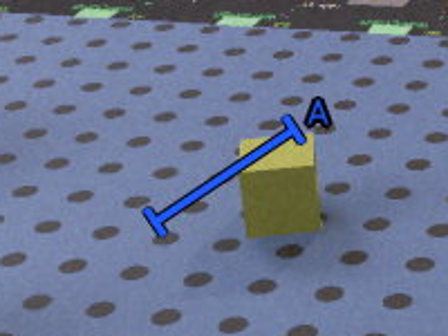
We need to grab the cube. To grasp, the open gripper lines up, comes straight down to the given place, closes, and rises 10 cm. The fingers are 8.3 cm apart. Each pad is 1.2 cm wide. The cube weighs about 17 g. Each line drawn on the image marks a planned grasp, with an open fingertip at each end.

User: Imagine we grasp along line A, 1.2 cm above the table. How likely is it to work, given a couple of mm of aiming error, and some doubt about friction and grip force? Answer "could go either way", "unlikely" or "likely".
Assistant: unlikely
